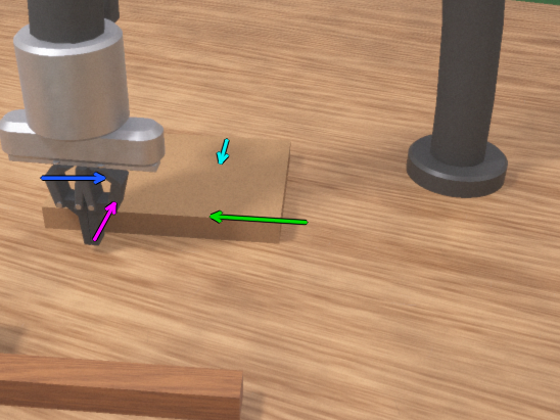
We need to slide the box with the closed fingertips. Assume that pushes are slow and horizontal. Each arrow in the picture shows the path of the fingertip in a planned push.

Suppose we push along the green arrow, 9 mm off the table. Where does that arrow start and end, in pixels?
From (305, 222) to (211, 216)

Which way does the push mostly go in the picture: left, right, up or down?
left

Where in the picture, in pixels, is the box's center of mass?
(175, 181)

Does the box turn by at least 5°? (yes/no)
yes
